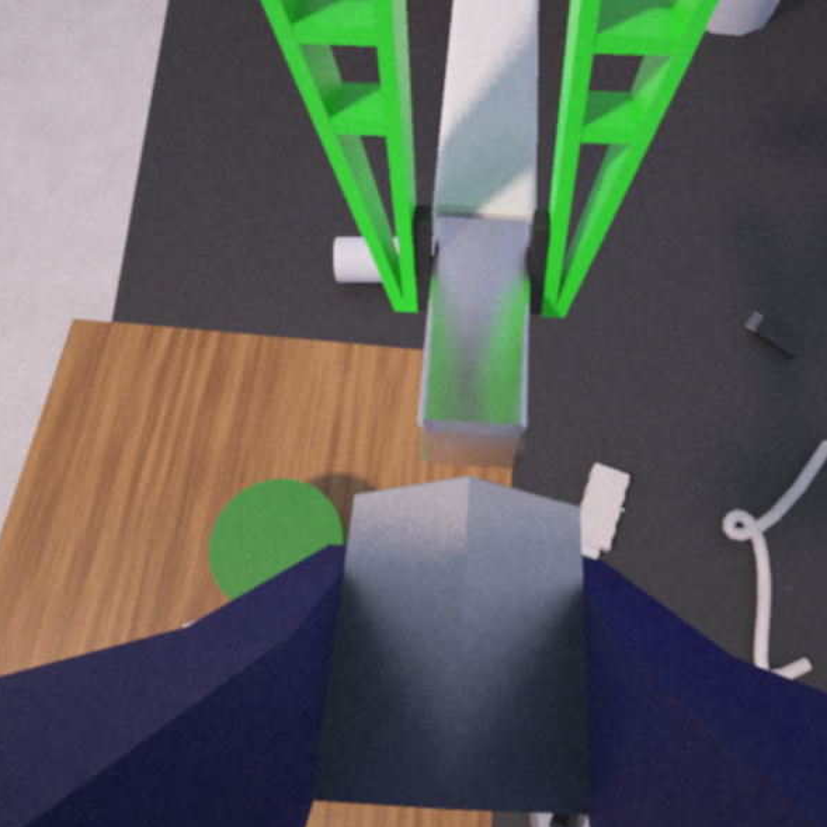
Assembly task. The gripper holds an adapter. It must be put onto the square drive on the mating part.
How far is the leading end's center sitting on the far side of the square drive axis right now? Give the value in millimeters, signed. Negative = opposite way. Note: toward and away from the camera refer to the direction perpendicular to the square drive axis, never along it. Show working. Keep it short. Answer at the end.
Leading end at (466, 520), square drive at (471, 450)
Gap along the axis ≈ 7.7 mm
Pushed straight on, it lands at (470, 459)
Its miss has a component of 9.1 px away from the camera
Scale that way ≈ 2.97 px/mm
Offset = 9.1 / 2.97 = 3.1 mm
Answer: 3.1
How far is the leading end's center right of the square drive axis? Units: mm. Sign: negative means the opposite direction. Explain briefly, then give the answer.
Leading end at (466, 520), square drive at (471, 450)
Gap along the axis ≈ 7.7 mm
Pushed straight on, it lands at (470, 459)
Its miss has a component of 0.6 px left
Scale that way ≈ 8.14 px/mm
Offset = 0.6 / 8.14 = 0.1 mm
Answer: -0.1
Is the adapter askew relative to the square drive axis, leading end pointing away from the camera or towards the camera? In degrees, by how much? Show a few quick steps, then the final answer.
If it were straight, the adapter would be seen about 74° from end-on
It's seen about 72° from end-on
Its tail end leans 74 - 72 = 2° towards the camera, so its leading end points away from the camera
Answer: Away, 2 degrees
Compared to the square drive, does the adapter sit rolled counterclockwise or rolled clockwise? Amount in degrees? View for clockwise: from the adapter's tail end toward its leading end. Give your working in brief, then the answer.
Across its leading end, its midline runs from (361, 514) to (571, 525)
Matched to the square drive, that would run from (361, 514) to (571, 525)
So it's rolled about 0°
Answer: 0 degrees
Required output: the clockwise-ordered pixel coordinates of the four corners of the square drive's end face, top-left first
(425, 430), (519, 435), (512, 468), (428, 463)
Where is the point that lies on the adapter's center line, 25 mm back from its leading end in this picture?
(453, 760)
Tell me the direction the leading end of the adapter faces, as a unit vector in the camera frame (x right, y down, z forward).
[0.04, -0.85, 0.52]
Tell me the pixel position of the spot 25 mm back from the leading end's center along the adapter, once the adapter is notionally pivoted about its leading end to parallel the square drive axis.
(453, 760)
